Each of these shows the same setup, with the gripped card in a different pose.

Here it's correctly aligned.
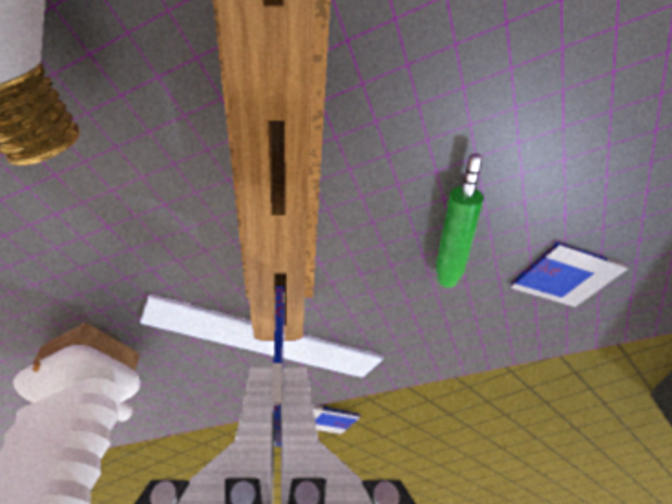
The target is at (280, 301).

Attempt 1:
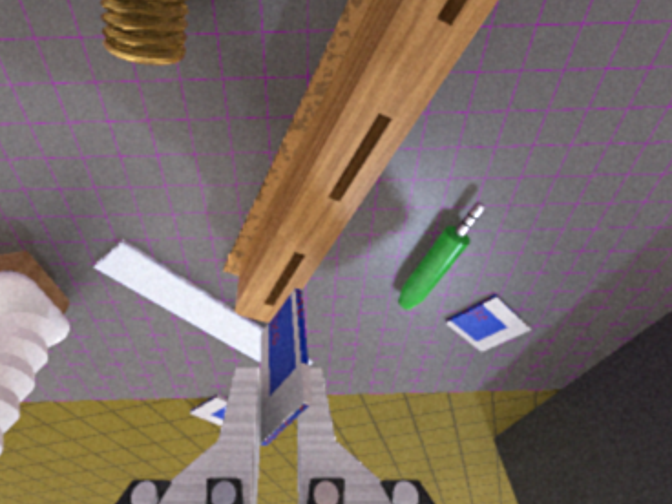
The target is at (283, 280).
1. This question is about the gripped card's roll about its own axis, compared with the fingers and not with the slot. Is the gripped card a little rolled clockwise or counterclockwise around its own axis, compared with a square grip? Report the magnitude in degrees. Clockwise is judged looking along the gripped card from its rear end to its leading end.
clockwise, 26°
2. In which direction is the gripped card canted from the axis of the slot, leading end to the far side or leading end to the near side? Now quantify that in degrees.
near side, 1°
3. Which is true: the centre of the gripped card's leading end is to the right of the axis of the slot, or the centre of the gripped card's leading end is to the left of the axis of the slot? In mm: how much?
left, 1.1 mm
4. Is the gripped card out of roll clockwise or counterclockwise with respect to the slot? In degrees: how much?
clockwise, 3°
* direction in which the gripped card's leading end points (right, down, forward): [-0.05, -0.64, 0.76]

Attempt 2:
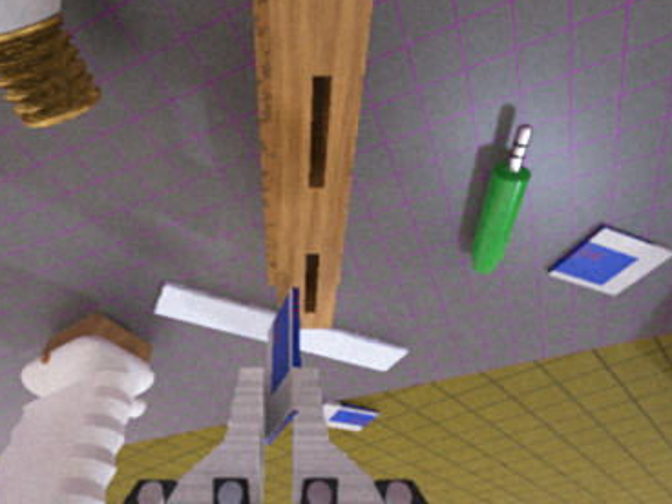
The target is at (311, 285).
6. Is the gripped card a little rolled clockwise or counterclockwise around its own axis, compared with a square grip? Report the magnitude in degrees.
clockwise, 18°
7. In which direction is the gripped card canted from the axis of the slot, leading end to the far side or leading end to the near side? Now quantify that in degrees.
near side, 3°
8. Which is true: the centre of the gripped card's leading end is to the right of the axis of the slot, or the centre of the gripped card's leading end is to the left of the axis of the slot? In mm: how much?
left, 8.3 mm
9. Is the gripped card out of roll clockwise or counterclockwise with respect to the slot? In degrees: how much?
clockwise, 18°
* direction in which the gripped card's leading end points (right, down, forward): [0.00, -0.69, 0.72]

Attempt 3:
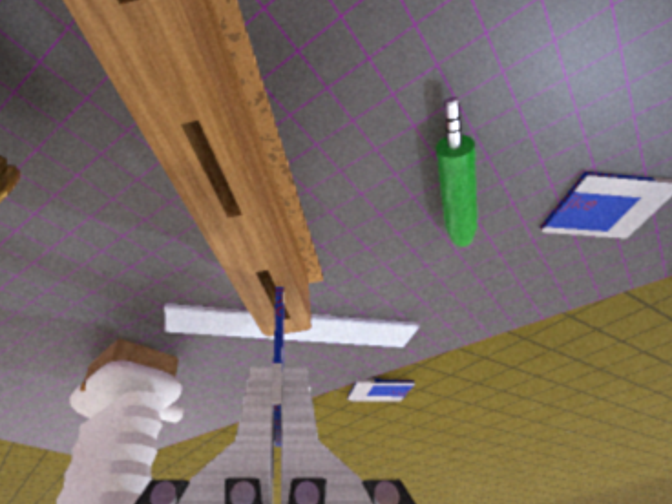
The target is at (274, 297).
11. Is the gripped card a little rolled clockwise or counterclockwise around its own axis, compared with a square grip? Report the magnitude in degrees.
0°
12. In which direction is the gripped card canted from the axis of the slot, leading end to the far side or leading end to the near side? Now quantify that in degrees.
far side, 4°
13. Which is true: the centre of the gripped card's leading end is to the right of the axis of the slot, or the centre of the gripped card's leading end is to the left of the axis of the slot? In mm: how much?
right, 1.6 mm
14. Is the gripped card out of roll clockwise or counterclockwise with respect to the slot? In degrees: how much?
clockwise, 14°
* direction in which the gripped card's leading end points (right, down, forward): [0.00, -0.65, 0.76]

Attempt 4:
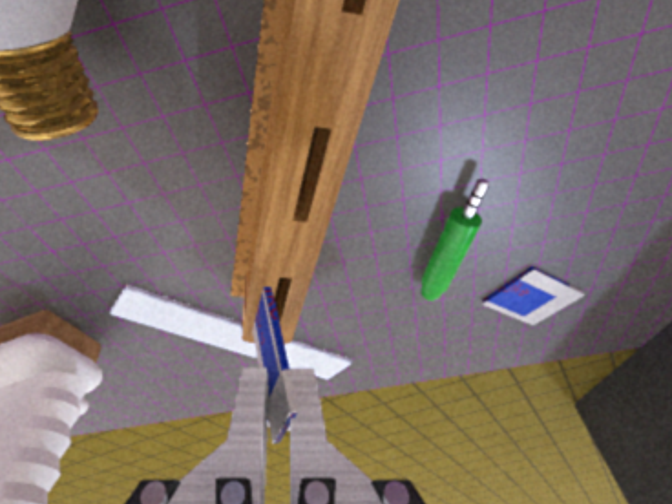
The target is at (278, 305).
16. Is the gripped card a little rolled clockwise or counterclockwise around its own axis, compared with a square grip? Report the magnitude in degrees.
clockwise, 11°
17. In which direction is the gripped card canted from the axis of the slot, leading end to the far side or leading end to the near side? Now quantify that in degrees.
near side, 6°
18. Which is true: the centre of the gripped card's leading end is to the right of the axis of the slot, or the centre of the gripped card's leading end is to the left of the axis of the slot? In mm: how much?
left, 5.2 mm
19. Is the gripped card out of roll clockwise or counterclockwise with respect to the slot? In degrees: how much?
clockwise, 1°
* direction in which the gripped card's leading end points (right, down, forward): [-0.22, -0.74, 0.64]

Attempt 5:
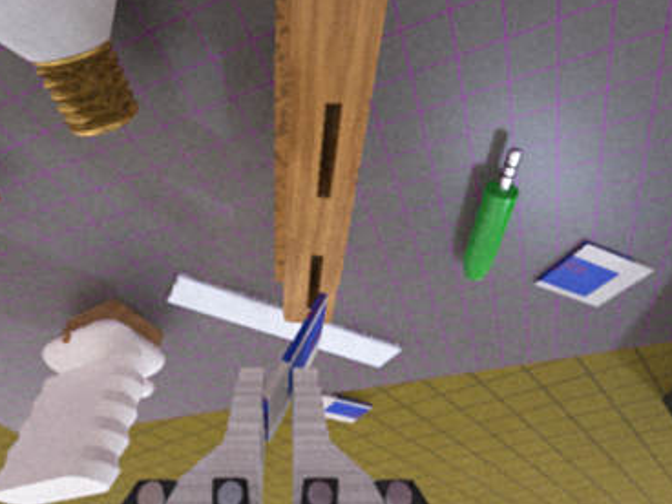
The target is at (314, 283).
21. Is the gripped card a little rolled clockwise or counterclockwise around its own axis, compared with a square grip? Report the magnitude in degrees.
clockwise, 2°
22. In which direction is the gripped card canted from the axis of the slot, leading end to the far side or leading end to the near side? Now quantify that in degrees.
far side, 3°
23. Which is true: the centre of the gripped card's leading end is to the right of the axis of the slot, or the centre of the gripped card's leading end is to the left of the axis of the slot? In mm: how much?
right, 1.7 mm
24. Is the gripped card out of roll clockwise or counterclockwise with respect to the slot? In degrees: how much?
0°
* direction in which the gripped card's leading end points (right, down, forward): [0.45, -0.57, 0.68]

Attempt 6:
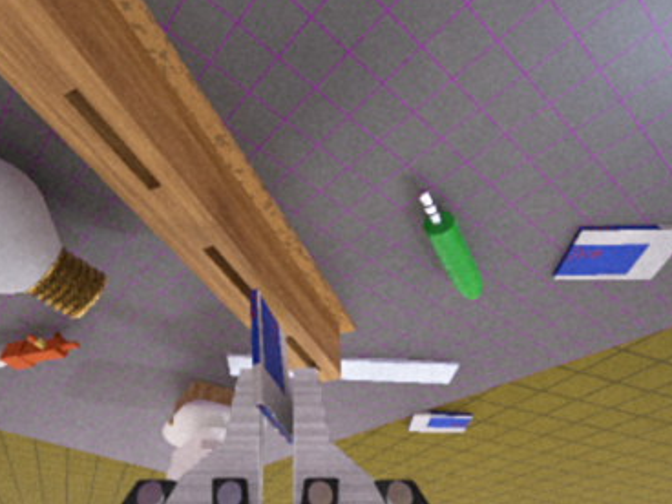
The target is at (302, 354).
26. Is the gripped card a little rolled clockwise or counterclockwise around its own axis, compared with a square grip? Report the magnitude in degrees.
counterclockwise, 19°
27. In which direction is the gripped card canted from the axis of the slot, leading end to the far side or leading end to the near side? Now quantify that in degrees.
far side, 4°
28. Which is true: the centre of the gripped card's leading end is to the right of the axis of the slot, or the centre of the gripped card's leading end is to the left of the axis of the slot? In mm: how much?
left, 11.6 mm
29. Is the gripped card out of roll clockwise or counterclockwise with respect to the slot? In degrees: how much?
clockwise, 7°
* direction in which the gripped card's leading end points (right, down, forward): [-0.10, -0.63, 0.77]

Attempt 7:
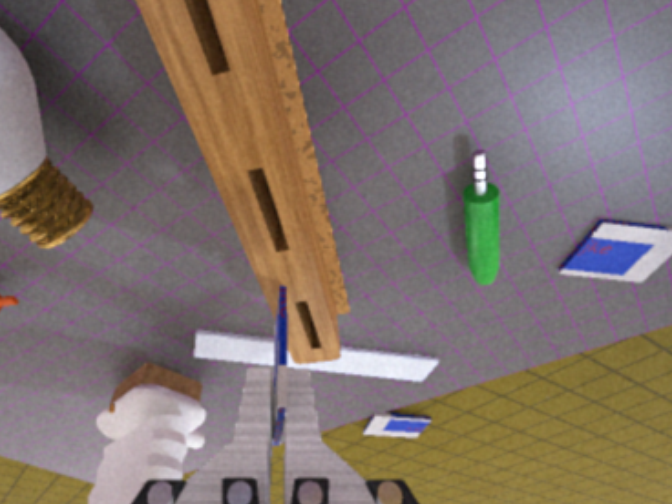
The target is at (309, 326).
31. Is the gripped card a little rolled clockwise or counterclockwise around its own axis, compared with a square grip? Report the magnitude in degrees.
clockwise, 5°
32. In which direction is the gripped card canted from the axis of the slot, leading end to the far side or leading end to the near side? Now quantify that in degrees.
near side, 2°
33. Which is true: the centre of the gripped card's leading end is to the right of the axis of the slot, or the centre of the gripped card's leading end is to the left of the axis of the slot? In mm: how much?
left, 8.6 mm
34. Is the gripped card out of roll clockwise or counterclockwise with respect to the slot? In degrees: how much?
clockwise, 18°
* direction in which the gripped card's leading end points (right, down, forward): [-0.01, -0.68, 0.73]
